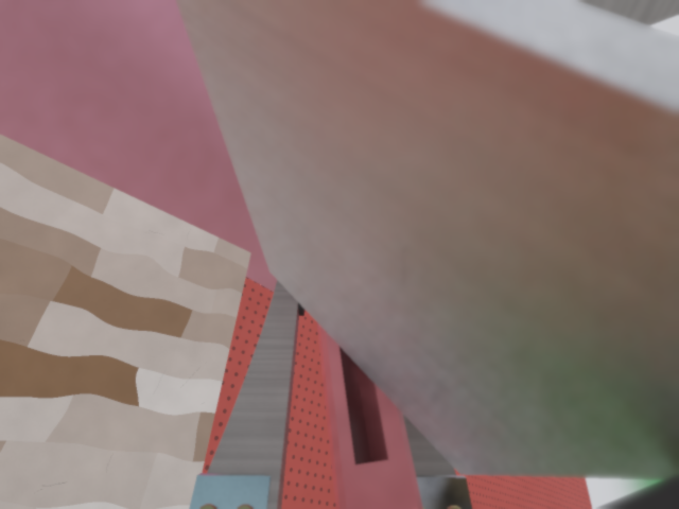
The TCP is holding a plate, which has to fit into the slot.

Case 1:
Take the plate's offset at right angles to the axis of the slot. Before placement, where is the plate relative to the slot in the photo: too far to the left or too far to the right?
It's too far to the right.
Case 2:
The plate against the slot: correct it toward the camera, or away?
away
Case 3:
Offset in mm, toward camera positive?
8.6 mm
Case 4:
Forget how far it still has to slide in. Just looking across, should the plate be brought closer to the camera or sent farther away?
farther away
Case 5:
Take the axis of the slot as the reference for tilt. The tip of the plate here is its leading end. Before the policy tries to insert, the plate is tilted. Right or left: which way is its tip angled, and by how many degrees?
Right, 2 degrees
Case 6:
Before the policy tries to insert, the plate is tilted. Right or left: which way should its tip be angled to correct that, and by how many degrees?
Left, 2 degrees
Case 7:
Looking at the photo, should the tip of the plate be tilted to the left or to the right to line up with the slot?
To the left.
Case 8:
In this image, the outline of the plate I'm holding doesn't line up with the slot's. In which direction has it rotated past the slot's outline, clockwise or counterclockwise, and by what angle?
Counterclockwise, 35°.
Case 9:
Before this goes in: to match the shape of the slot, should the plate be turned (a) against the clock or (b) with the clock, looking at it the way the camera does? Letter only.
b
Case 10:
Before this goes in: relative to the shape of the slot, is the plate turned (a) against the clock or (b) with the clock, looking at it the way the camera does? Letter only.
a
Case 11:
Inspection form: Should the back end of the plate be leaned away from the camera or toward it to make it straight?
The back end should be leaned 2° away from the camera.
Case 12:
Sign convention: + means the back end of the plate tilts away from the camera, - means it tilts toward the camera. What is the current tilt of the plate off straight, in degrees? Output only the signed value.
-2
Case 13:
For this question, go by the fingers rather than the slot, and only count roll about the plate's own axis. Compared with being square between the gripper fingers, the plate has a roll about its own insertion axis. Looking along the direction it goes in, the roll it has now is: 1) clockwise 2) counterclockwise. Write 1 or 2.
2
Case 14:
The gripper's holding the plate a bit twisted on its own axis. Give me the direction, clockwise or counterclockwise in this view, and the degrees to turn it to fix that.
Clockwise, 24°
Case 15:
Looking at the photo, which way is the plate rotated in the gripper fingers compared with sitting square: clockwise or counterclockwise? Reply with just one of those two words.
counterclockwise
